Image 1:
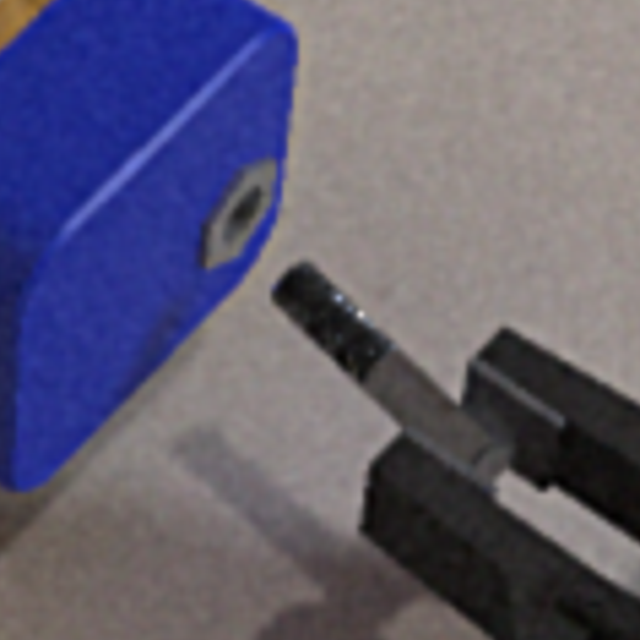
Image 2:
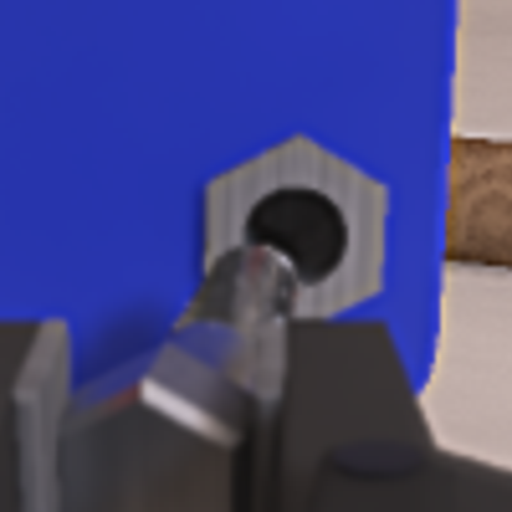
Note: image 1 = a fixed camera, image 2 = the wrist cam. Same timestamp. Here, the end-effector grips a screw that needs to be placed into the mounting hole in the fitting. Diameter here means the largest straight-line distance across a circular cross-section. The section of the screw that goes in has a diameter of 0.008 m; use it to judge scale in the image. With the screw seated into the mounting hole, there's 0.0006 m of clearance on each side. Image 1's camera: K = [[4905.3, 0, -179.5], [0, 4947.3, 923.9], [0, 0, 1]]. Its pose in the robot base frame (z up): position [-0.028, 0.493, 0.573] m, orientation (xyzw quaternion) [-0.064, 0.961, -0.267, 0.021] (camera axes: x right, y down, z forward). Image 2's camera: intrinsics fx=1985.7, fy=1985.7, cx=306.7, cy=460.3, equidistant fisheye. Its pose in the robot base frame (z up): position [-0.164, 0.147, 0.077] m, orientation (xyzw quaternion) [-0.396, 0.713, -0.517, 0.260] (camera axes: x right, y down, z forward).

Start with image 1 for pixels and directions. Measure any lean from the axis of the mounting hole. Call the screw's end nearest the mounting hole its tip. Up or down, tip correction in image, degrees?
Down 11°

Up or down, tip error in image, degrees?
Up 11°

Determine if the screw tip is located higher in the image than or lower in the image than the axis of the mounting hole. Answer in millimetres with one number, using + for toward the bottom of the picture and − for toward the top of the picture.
4.0

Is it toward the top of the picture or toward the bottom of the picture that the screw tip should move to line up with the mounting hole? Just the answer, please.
Up

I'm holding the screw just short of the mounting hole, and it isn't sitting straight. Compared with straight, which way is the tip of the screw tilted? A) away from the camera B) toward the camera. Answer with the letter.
A

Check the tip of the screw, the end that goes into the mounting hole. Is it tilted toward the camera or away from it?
Away from it
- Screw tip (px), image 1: (289, 280)
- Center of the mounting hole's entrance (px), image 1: (241, 215)
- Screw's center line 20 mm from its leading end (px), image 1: (388, 375)
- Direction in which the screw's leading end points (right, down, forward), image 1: [-0.65, -0.69, 0.32]
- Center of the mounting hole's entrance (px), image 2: (295, 237)
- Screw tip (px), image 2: (254, 288)
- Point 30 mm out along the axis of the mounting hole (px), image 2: (305, 330)
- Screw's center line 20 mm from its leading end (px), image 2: (206, 377)
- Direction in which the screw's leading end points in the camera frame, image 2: [0.15, -0.40, 0.90]
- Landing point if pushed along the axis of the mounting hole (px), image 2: (253, 256)
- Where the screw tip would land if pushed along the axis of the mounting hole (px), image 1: (225, 240)

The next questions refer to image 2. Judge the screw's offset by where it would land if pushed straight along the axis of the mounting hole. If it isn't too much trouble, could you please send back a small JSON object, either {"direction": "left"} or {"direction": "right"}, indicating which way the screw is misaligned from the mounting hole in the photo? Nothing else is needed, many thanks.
{"direction": "left"}

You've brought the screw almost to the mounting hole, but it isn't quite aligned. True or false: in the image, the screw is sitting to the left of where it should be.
True
